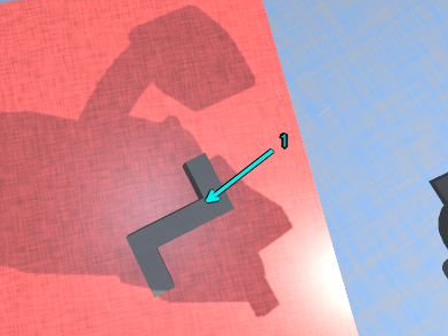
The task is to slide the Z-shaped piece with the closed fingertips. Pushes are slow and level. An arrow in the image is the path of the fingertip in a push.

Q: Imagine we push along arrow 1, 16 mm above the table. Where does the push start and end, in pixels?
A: From (271, 151) to (207, 200)

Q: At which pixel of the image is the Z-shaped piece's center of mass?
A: (178, 222)

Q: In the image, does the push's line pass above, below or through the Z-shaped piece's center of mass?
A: Through it

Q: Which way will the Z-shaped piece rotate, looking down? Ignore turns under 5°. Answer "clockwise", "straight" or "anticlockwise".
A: straight
